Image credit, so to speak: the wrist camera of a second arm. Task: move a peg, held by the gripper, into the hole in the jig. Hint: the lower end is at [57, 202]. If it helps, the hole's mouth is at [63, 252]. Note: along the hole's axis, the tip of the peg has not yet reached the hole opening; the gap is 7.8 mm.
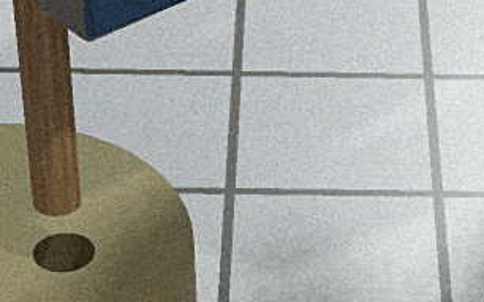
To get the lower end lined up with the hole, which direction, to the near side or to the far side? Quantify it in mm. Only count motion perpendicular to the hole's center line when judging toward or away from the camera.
far side, 0.6 mm
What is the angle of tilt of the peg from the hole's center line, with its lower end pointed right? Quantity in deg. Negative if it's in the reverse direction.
-1
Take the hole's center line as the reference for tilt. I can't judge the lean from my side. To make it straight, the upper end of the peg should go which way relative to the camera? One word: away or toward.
toward
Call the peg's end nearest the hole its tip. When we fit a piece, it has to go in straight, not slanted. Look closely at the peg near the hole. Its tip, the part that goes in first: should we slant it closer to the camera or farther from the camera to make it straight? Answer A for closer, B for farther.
B
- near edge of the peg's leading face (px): [58, 216]
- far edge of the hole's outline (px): [61, 233]
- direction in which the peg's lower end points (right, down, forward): [-0.05, 0.74, 0.67]
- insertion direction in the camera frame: [-0.03, 0.71, 0.70]
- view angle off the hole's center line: 51°
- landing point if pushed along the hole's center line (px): [63, 255]
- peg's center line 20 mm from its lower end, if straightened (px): [39, 51]
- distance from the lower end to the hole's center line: 0.6 mm
